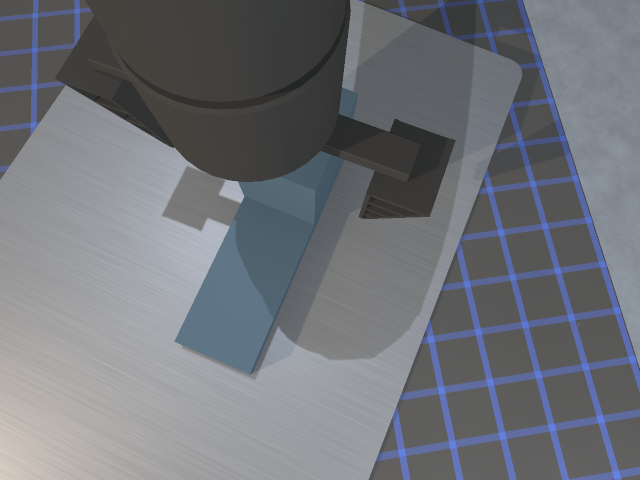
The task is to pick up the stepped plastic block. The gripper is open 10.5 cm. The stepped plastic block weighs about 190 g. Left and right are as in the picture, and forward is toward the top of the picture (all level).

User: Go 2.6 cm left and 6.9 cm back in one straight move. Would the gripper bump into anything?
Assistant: No.
